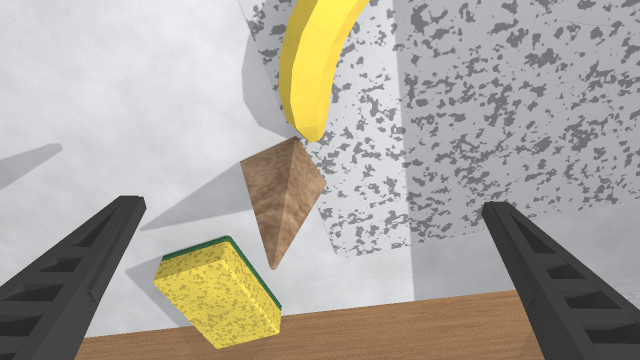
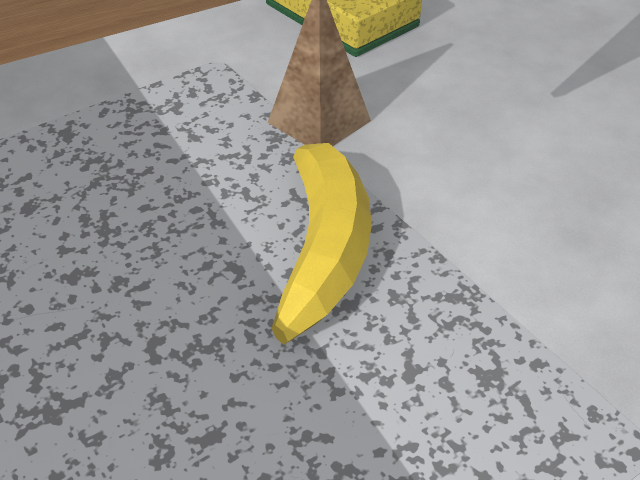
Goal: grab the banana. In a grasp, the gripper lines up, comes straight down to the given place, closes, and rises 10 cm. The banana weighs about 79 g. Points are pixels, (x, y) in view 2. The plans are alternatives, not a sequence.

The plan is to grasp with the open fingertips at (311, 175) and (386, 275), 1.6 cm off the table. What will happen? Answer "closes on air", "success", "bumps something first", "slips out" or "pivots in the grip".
bumps something first

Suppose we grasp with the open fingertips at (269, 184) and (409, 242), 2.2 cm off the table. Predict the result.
It slips out of the fingers as they lift.

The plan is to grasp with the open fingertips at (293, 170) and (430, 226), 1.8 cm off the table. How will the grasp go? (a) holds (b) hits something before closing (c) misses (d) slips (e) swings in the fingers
d

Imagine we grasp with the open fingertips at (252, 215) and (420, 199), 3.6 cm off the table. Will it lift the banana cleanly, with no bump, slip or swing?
No.

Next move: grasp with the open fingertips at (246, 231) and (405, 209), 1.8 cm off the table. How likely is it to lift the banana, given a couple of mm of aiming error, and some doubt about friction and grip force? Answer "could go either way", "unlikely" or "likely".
could go either way

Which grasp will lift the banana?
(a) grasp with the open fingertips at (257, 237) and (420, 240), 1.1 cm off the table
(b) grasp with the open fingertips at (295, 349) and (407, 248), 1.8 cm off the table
(a)
